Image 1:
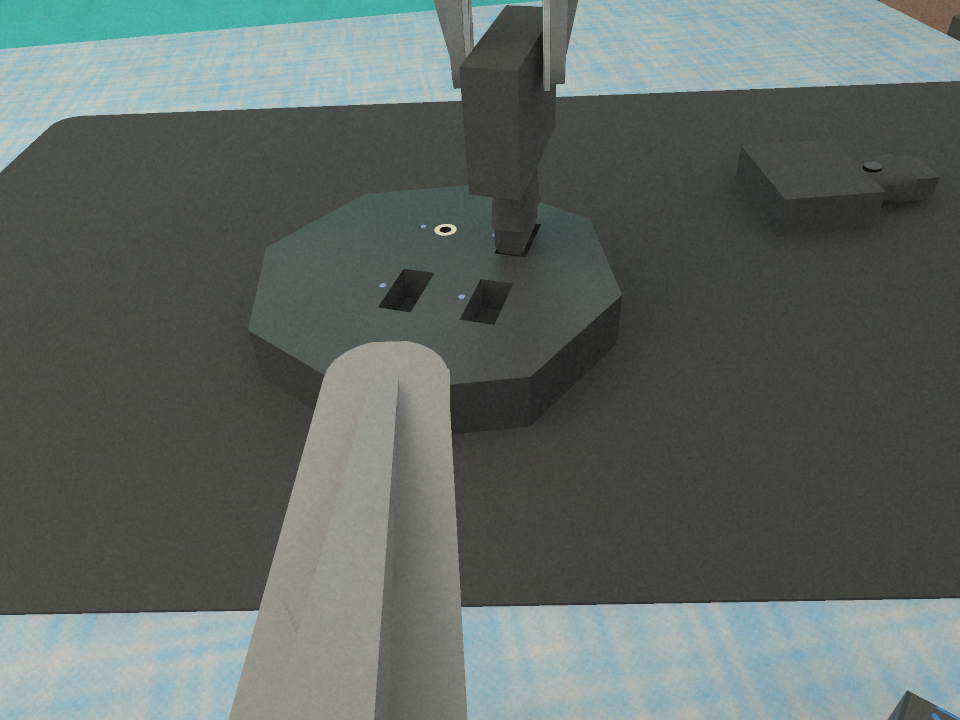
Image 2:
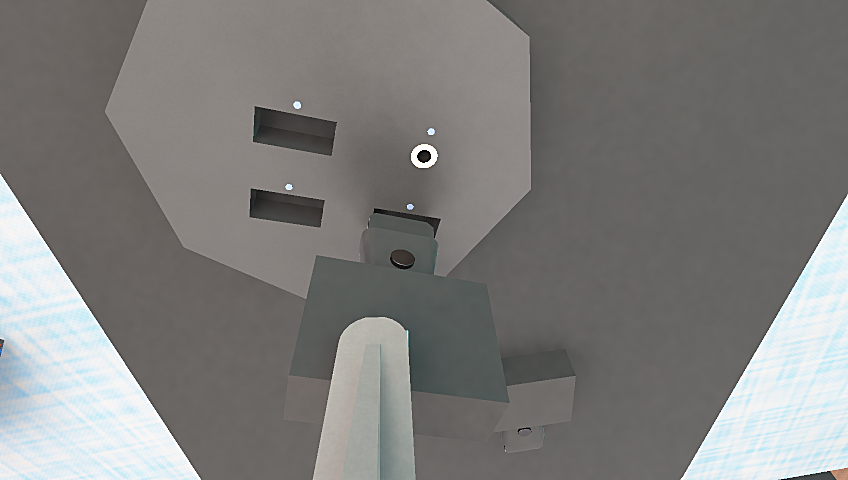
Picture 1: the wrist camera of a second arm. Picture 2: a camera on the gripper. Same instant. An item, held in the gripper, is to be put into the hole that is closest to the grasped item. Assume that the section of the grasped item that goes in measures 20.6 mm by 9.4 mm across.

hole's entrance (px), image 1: [518, 238]
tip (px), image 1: [516, 239]
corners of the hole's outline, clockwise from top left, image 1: [511, 220], [541, 224], [525, 257], [494, 253]
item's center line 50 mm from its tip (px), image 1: [513, 98]
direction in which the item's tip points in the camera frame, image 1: [0.06, 0.73, 0.68]
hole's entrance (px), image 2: [404, 226]
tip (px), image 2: [398, 227]
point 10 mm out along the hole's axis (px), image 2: [406, 245]
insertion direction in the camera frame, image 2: [-0.08, -0.61, 0.79]
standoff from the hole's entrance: 0.6 mm
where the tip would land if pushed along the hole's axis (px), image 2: [398, 226]
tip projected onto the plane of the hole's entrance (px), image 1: [516, 241]
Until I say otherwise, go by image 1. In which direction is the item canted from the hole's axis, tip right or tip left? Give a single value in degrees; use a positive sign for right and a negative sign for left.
+1
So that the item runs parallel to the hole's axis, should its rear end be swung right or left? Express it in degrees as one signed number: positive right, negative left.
+1
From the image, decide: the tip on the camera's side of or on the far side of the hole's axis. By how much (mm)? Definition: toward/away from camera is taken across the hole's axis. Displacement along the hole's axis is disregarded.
camera's side, 1.8 mm
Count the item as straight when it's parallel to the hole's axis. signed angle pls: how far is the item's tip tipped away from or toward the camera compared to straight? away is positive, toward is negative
+3°
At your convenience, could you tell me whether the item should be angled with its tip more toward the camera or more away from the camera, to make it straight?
Toward
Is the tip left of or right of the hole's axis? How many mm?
left, 0.5 mm
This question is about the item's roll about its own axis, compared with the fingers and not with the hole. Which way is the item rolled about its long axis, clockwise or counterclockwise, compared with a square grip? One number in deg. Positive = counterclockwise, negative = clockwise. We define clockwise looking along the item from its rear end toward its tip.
-15
